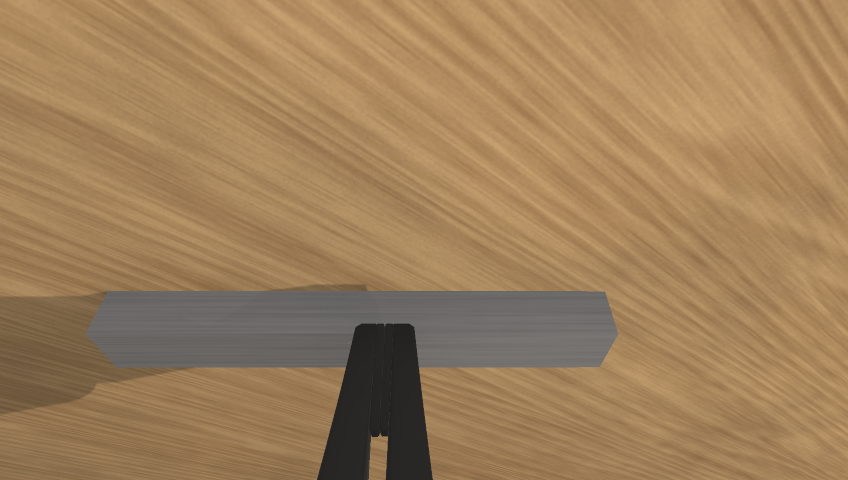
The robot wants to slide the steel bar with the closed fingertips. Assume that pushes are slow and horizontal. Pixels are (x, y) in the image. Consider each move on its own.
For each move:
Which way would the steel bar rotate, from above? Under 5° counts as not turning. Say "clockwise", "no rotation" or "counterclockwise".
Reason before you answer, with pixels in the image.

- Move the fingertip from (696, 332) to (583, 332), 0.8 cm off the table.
Center of mass: (358, 329)
The line of the push goes through the center of mass.
That leaves almost no lever to turn it.
Answer: no rotation

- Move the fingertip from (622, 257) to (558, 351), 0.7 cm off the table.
Center of mass: (358, 329)
Looking along the push, its line passes 6.3 cm left of the center of mass.
Pushing on the left turns it clockwise.
Answer: clockwise

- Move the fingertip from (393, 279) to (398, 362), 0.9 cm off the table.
Center of mass: (358, 329)
Looking along the push, its line passes 1.1 cm left of the center of mass.
Pushing on the left turns it clockwise.
Answer: clockwise

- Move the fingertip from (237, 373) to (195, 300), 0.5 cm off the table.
Center of mass: (358, 329)
Looking along the push, its line passes 4.4 cm left of the center of mass.
Pushing on the left turns it clockwise.
Answer: clockwise

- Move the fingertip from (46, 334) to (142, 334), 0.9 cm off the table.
Center of mass: (358, 329)
The line of the push goes through the center of mass.
That leaves almost no lever to turn it.
Answer: no rotation

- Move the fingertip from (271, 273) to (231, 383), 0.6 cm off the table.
Center of mass: (358, 329)
Looking along the push, its line passes 2.8 cm right of the center of mass.
Pushing on the right turns it counterclockwise.
Answer: counterclockwise

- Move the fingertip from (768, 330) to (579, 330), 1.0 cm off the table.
Center of mass: (358, 329)
Looking along the push, its line passes 0.4 cm right of the center of mass.
That leaves almost no lever to turn it.
Answer: no rotation
